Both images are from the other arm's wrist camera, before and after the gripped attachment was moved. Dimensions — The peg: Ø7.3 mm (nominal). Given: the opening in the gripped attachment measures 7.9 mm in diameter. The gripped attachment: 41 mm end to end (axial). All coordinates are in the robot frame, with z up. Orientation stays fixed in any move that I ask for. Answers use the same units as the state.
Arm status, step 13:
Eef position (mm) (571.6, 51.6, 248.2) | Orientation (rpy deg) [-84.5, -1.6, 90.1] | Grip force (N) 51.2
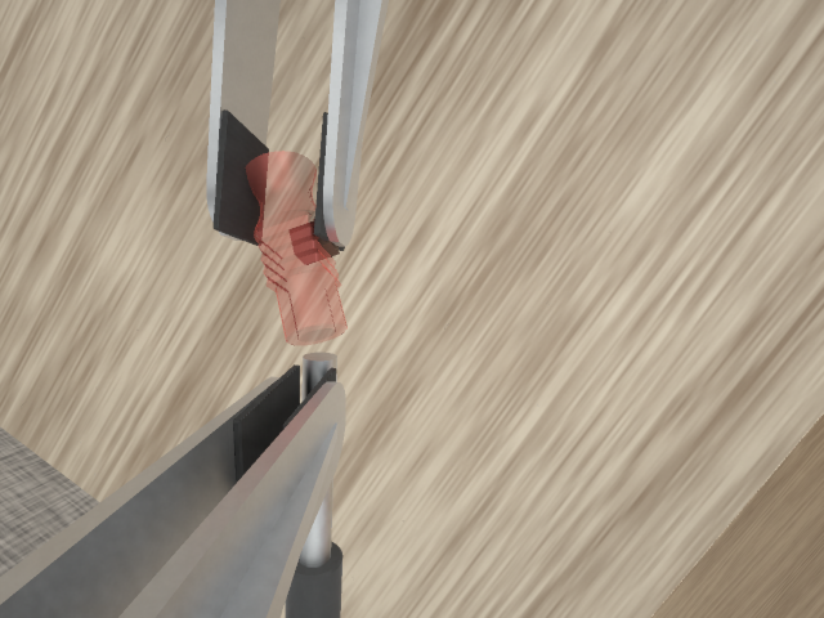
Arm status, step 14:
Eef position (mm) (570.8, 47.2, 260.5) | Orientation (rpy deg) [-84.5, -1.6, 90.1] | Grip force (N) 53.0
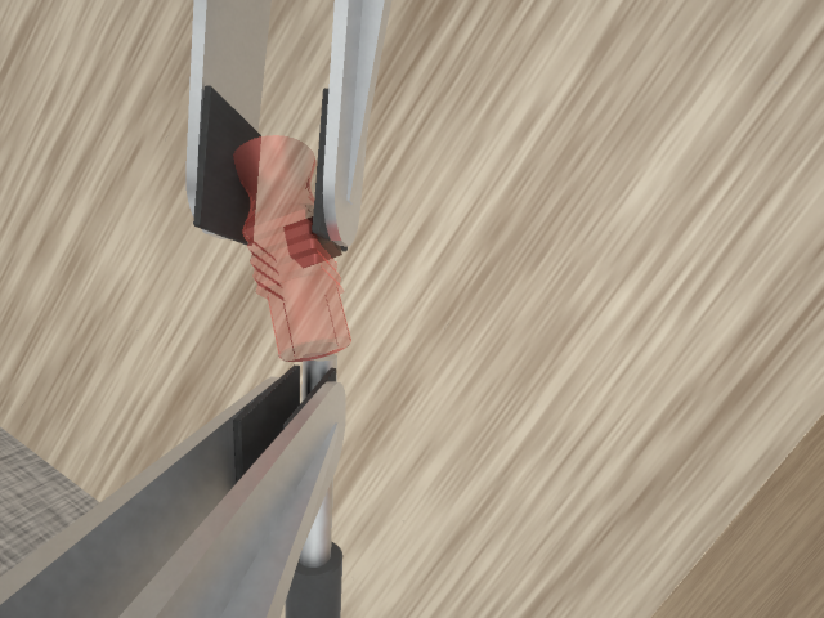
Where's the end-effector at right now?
(570.8, 47.2, 260.5)
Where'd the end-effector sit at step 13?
(571.6, 51.6, 248.2)
